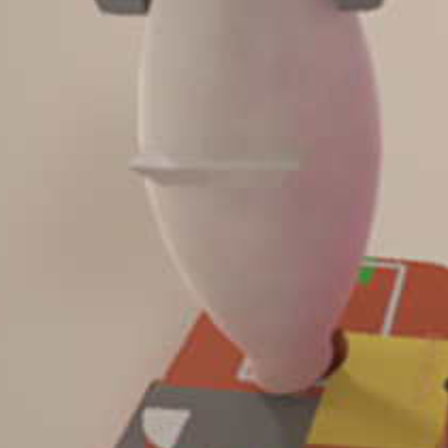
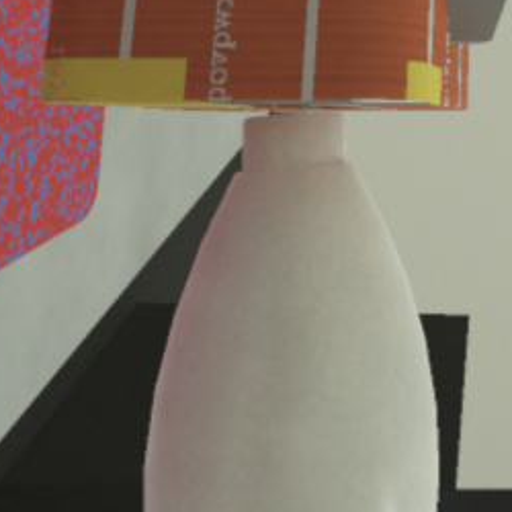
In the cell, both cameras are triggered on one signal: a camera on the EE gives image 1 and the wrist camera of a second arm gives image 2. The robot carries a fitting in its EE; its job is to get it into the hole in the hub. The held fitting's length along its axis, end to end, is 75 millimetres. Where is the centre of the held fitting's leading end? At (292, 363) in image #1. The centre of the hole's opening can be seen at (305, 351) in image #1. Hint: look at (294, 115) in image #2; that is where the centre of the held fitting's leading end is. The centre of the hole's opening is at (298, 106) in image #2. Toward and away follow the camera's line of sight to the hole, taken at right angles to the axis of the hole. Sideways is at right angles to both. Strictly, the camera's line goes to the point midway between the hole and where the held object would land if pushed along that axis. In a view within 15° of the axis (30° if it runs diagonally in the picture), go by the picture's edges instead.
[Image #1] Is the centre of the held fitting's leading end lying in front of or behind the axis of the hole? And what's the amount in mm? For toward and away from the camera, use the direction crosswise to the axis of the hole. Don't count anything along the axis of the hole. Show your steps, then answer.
Image #1: leading end at (292, 363), hole at (305, 351)
Image #2: leading end at (294, 115), hole at (298, 106)
Let g be the gap along the axis, d the offset away from image #1's camera, and s the offset to the right in image #1
s ≈ -2.1 mm
In image #1 it looks -1.5 mm out along the axis: 0.72 g + 0.69 d + 0.01 s = -1.5
In image #2 it looks 1.1 mm out along the axis: 1.0 g + 0.02 d + 0.02 s = 1.1
Solving: g = 1.2 mm, d = -3.4 mm
So: In front, 3.4 mm
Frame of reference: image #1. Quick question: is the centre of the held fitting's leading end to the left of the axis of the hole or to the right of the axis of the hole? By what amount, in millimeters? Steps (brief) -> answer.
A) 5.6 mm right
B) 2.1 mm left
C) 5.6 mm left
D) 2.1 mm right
Leading end at (292, 363), hole at (305, 351)
Gap along the axis ≈ 1.3 mm
Pushed straight in, it lands at (292, 369)
Its miss has a component of 14.1 px to the left
Scale that way ≈ 6.63 px/mm
Offset = 14.1 / 6.63 = 2.1 mm
So: B
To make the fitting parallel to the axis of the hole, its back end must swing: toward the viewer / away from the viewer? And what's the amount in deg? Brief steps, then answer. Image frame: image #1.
If it were straight, the fitting would be seen about 46° from end-on
It's seen about 47° from end-on
Its back end leans 47 - 46 = 1° away from the viewer, so its leading end points toward the viewer
So: Toward, 1°
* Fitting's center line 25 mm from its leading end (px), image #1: (277, 228)
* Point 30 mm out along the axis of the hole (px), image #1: (306, 192)
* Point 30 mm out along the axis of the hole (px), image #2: (283, 346)
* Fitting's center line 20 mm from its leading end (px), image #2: (297, 279)
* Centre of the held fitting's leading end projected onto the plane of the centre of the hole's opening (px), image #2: (295, 105)
